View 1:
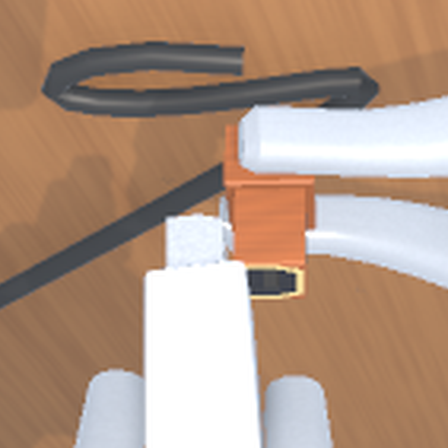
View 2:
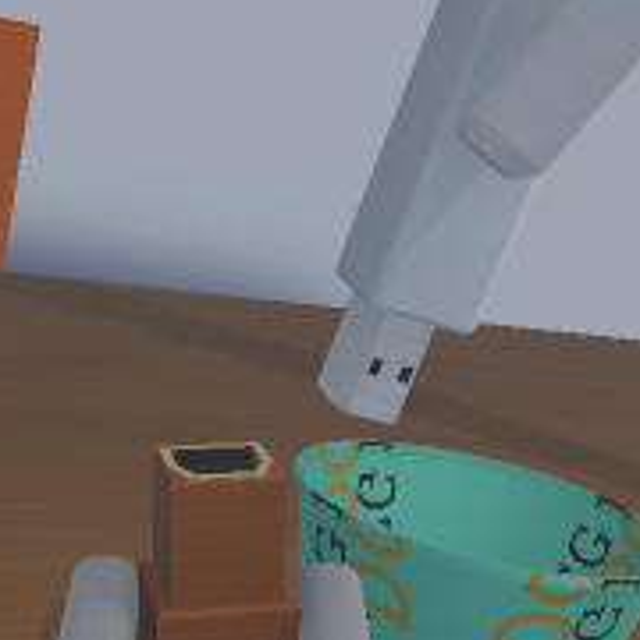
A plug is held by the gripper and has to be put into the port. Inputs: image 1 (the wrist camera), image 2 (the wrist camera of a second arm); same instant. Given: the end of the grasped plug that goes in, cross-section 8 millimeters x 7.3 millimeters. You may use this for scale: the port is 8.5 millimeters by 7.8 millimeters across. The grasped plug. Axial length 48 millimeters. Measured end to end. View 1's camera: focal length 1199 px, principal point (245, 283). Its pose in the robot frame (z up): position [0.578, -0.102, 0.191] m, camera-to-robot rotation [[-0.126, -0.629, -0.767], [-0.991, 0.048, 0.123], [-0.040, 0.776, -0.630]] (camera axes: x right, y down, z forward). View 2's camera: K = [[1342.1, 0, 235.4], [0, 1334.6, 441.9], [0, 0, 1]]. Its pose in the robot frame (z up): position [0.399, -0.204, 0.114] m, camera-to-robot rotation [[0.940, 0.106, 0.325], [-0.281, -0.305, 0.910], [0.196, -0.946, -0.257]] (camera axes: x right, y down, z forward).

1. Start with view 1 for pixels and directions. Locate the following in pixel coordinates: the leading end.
(197, 236)

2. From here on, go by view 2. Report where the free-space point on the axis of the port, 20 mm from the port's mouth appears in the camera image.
(220, 259)

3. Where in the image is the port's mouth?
(218, 460)

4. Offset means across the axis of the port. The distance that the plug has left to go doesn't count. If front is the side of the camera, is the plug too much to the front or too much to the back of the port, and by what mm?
Too much to the back, 13 mm.

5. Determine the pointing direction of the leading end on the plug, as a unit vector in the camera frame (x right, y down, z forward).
[-0.33, 0.89, 0.32]

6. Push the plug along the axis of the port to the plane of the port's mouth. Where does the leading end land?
(358, 424)

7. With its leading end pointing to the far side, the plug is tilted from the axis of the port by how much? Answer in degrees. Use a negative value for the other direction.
1

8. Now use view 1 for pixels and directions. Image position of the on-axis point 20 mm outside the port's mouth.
(269, 407)

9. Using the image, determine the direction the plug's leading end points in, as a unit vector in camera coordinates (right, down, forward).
[-0.06, -0.69, 0.72]

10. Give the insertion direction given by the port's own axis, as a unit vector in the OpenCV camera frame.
[0.02, -0.88, 0.47]

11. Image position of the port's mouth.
(270, 282)

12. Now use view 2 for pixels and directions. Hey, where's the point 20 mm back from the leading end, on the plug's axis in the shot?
(430, 232)

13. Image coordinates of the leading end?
(359, 406)

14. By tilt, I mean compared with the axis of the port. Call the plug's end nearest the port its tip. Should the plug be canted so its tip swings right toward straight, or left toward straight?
Right

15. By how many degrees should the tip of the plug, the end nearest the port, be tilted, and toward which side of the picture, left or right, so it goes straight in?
19° to the right

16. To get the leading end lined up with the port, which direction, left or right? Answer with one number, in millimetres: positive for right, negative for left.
-14

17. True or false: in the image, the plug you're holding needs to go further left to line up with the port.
True

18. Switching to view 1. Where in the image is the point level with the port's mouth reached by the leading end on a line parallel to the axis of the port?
(197, 223)

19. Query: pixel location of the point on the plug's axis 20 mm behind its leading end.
(202, 342)

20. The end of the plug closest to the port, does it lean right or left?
It leans left.

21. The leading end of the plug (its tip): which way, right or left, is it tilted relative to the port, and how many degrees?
Left, 4°
